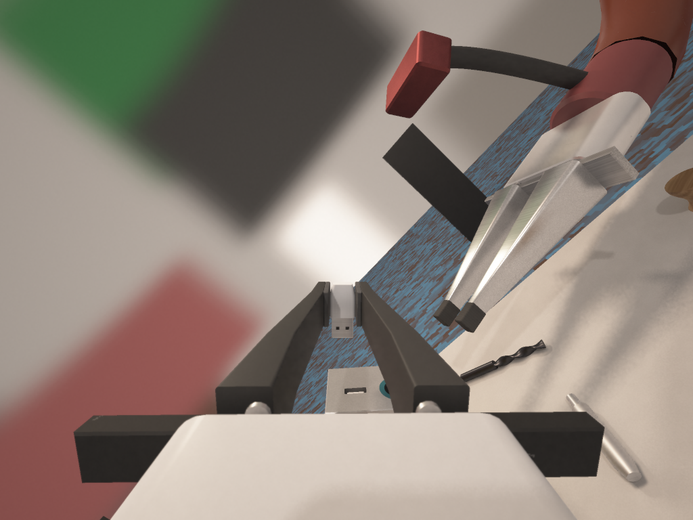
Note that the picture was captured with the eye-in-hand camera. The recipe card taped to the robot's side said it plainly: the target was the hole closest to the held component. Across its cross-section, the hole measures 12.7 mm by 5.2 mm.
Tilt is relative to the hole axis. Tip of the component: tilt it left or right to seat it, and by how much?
Right by 4°

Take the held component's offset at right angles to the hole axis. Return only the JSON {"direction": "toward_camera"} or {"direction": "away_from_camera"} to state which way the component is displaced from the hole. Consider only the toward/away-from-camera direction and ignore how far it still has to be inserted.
{"direction": "away_from_camera"}

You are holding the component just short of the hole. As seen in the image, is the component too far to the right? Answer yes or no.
No

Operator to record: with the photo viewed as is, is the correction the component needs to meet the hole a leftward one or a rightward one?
Rightward

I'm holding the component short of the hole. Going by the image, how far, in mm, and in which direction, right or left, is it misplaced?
5 mm, left
